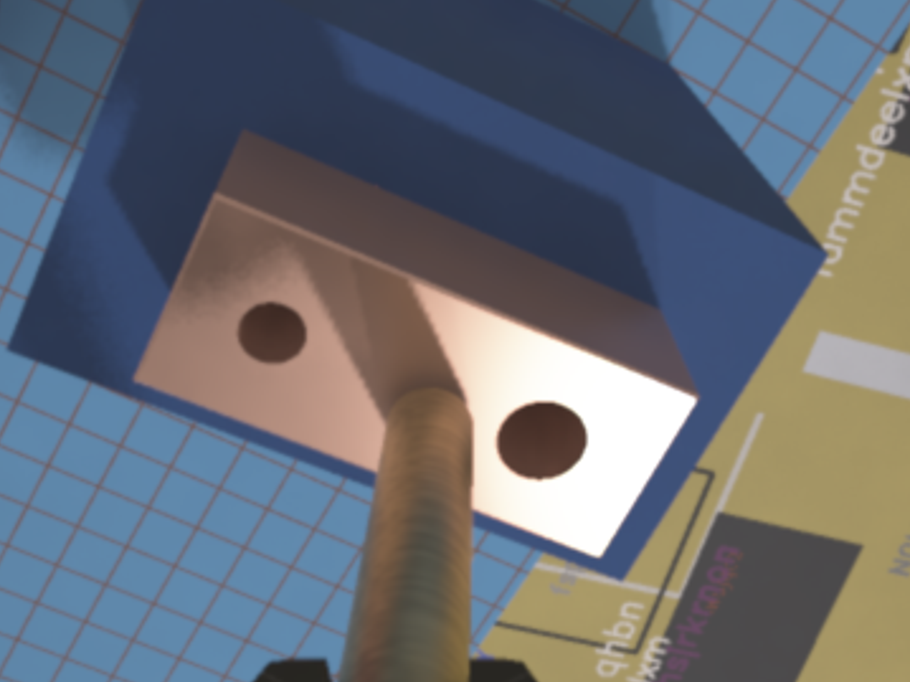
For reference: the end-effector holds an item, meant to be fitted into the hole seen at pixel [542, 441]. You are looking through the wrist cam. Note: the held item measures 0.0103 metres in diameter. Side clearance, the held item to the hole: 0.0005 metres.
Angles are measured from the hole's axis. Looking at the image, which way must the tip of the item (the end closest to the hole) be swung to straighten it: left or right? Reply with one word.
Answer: left

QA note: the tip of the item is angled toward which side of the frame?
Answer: Right

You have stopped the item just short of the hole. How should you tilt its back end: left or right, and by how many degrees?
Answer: Right, 2°

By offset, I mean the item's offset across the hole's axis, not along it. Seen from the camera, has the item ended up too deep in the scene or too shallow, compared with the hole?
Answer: Too shallow

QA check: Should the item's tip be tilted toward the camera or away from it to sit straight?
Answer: The tip should be tilted 7° toward the camera.

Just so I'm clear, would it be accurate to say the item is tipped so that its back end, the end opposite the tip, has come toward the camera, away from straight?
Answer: Yes

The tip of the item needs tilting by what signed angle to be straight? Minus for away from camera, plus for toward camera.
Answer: +7°

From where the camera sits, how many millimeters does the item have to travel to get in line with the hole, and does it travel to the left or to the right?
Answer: 13 mm, to the right
